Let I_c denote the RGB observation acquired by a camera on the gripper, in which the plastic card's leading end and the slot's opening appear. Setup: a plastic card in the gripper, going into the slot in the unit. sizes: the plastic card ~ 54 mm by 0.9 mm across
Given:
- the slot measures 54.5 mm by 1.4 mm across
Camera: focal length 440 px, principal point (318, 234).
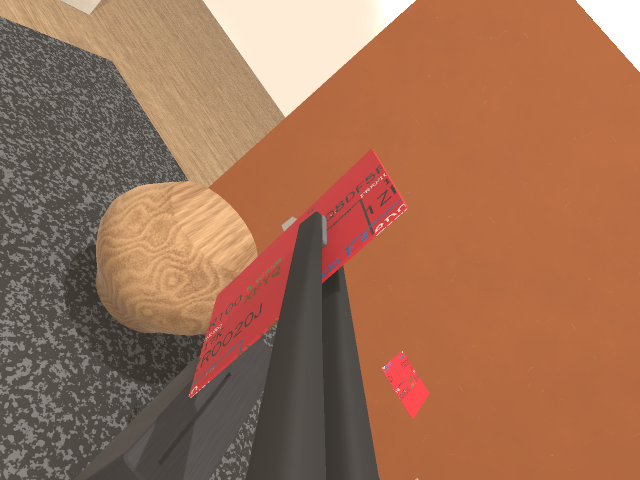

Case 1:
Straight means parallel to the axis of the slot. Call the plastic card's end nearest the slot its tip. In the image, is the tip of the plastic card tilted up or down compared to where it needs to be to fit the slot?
down

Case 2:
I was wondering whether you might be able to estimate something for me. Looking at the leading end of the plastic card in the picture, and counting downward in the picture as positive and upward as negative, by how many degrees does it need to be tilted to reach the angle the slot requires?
-5°

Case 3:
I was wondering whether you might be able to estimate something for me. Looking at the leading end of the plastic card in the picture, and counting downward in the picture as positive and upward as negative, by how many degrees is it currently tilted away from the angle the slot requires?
+5°

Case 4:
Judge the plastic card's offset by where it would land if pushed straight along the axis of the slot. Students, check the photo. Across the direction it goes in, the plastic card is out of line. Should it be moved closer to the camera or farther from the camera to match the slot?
Farther

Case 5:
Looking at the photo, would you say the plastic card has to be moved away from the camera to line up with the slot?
Yes

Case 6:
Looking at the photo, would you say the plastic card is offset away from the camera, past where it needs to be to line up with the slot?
No

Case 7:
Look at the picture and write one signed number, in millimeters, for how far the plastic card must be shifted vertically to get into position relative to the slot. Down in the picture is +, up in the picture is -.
+20 mm

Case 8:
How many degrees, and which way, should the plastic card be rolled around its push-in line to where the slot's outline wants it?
20° clockwise.

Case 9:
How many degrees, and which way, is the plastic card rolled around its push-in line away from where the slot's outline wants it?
20° counterclockwise.

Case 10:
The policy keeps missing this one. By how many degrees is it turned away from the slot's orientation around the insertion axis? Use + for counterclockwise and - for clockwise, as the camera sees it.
20°
